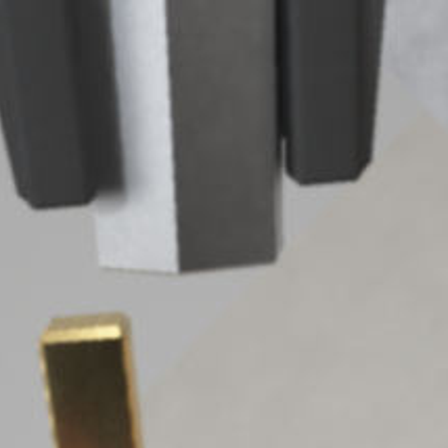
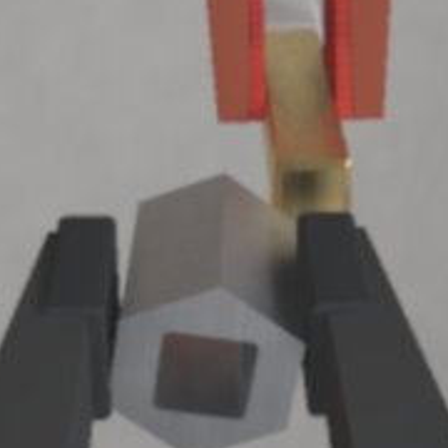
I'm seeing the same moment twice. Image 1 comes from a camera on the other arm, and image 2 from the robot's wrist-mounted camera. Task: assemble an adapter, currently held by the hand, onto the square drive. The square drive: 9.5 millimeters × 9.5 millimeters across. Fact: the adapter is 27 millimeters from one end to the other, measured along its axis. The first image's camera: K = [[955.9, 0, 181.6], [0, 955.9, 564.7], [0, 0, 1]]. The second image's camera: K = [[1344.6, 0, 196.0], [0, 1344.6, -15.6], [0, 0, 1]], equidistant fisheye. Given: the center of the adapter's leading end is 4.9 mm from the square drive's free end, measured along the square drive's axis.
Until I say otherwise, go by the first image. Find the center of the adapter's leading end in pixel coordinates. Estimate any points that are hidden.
[194, 259]

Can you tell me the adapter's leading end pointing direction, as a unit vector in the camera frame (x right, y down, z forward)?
[0.05, 0.90, 0.44]

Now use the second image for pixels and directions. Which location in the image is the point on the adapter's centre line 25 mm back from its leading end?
[205, 367]

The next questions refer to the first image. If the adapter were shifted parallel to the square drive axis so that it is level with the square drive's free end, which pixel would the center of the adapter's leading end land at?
[197, 303]

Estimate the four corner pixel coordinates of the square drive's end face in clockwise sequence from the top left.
[52, 317], [122, 311], [117, 326], [43, 332]

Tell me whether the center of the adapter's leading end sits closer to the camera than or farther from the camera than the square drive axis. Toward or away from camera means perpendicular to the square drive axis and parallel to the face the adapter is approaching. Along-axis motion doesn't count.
farther

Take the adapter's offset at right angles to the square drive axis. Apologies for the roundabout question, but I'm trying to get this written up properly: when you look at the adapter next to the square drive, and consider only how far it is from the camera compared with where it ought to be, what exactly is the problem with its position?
It's too far from the camera

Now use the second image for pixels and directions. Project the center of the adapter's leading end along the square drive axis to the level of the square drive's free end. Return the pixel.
[210, 232]

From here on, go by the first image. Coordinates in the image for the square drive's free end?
[84, 321]

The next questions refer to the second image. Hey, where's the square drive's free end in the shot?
[312, 198]

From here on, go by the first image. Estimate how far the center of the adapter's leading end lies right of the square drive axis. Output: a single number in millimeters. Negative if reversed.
12.8

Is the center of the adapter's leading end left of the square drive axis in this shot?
no

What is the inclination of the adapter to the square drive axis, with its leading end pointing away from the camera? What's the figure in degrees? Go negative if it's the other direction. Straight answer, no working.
0.3

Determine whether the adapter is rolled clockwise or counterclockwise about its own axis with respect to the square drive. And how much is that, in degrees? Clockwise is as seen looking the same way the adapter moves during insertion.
clockwise, 9.0°

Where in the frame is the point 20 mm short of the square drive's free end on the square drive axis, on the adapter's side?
[58, 121]

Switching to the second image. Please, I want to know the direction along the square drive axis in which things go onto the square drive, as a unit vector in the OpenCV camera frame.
[0.00, -0.30, 0.95]

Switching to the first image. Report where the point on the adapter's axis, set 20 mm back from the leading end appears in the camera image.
[185, 55]

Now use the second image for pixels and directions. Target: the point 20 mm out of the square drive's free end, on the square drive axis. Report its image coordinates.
[327, 280]

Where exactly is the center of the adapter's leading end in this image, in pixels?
[211, 252]

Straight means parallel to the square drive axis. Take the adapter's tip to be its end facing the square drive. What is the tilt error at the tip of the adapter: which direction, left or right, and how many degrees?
Right, 2.0°

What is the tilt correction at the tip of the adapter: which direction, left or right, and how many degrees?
Left, 2.0°
